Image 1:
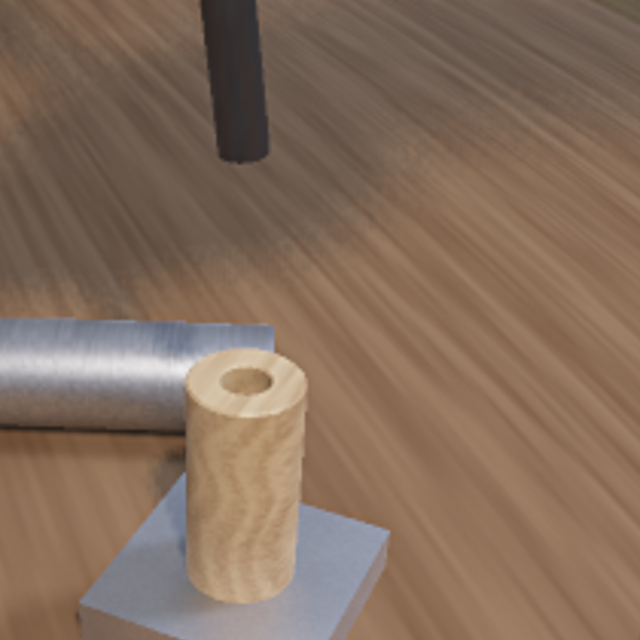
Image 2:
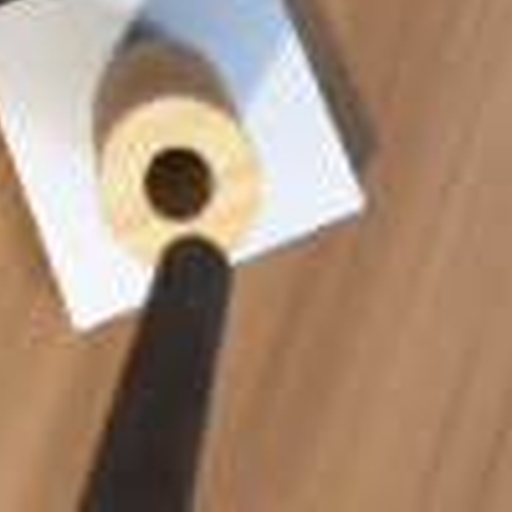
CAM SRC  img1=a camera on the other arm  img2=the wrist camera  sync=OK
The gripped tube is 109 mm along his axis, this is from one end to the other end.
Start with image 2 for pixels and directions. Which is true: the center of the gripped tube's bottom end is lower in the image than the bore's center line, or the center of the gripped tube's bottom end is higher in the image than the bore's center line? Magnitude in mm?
Higher, 1 mm
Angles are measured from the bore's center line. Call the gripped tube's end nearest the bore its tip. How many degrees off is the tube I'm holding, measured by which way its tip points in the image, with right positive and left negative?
8°
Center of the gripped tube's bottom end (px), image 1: (244, 151)
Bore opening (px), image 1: (246, 379)
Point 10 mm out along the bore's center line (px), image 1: (247, 317)
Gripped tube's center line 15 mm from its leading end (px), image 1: (232, 42)
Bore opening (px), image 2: (178, 183)
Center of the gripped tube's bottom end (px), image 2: (194, 275)
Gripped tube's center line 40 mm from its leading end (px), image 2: (149, 449)
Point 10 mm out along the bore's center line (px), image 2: (184, 208)
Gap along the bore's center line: 34 mm
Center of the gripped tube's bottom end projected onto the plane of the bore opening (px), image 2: (172, 177)
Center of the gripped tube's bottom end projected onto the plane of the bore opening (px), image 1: (239, 379)
